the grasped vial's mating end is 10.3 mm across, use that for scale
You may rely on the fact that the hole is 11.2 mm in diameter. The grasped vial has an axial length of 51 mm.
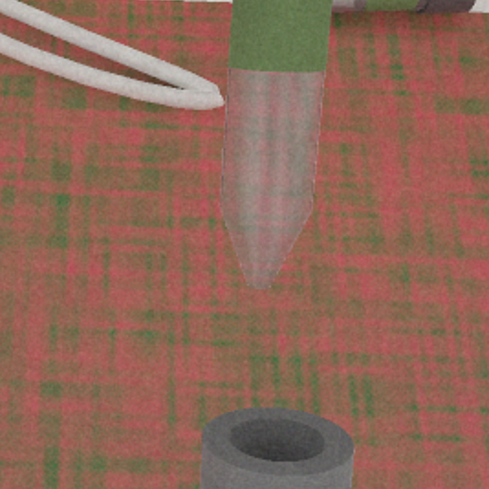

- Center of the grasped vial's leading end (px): (258, 286)
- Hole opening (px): (276, 439)
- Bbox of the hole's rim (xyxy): [229, 418, 326, 461]
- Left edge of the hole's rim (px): (228, 435)
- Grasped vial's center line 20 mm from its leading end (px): (272, 112)
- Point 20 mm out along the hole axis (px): (285, 276)
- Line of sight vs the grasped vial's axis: 74°
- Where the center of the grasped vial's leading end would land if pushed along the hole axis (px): (252, 423)
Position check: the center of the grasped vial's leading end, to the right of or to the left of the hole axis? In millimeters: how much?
2.9 mm left
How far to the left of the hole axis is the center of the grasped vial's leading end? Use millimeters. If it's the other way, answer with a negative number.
2.9
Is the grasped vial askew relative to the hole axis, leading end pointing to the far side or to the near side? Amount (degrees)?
2° to the near side
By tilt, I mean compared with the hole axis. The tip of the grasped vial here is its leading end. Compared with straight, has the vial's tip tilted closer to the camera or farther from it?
Closer to the camera.
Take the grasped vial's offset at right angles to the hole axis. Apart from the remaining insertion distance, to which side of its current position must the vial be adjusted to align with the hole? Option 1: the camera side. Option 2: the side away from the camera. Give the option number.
1
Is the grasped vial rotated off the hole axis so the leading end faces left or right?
Left
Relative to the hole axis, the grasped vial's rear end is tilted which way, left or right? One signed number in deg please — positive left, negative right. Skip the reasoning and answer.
-2
